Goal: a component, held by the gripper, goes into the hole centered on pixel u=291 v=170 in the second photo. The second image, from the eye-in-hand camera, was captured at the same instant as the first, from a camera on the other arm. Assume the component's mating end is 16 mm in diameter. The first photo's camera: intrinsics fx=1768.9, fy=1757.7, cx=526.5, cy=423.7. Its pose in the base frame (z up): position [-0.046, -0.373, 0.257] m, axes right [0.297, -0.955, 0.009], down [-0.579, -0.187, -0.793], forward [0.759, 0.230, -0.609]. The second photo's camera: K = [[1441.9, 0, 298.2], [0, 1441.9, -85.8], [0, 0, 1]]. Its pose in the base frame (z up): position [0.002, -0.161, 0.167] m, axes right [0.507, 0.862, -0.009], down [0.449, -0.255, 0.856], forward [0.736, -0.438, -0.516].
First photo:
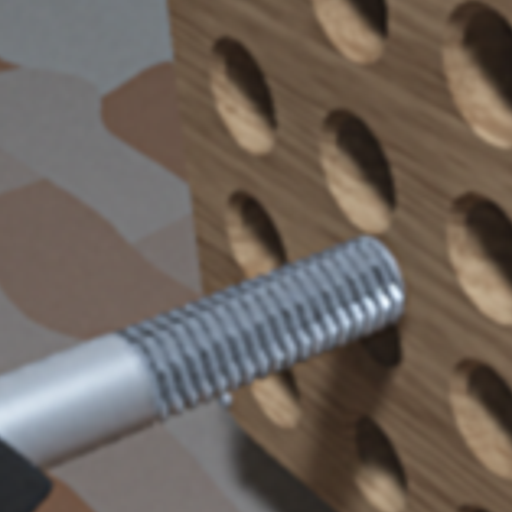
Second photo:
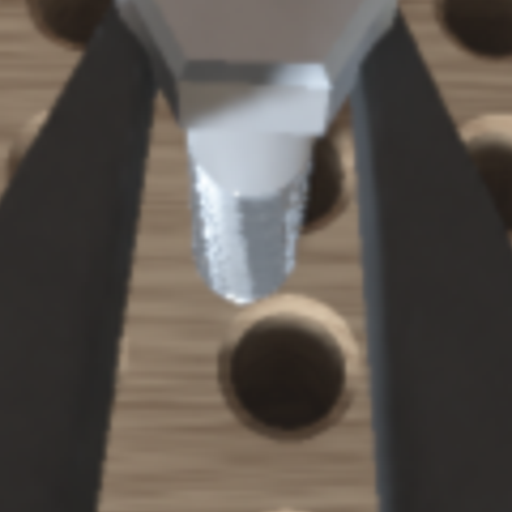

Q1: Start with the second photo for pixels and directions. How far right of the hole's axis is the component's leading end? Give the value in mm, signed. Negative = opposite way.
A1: -6.2
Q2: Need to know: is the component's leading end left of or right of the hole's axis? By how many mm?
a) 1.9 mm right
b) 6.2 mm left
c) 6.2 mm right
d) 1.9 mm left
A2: b
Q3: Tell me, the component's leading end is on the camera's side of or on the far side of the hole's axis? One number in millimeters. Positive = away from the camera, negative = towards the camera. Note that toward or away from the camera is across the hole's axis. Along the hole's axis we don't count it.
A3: -14.2
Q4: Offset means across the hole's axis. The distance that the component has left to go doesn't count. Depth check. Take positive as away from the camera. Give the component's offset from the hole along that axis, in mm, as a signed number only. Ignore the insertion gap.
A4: -14.2
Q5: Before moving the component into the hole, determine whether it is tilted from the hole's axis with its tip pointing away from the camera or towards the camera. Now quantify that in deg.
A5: 0°
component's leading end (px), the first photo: (379, 278)
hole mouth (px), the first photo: (365, 325)
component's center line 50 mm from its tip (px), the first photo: (110, 388)
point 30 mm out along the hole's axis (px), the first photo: (217, 390)
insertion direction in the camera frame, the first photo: [0.77, -0.38, 0.51]
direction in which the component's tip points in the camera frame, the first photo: [0.77, -0.38, 0.51]
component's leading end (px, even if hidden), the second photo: (244, 251)
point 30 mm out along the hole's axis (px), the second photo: (299, 93)
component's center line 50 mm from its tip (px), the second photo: (250, 127)
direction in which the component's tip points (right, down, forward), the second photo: [-0.05, 0.51, 0.86]
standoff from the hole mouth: 1.5 mm
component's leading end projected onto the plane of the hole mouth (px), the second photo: (244, 254)
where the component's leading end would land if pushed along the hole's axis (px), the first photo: (386, 275)
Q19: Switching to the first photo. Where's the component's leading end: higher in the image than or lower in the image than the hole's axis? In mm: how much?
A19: higher, 6.4 mm
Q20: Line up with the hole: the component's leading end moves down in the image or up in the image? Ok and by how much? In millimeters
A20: down, 6.4 mm
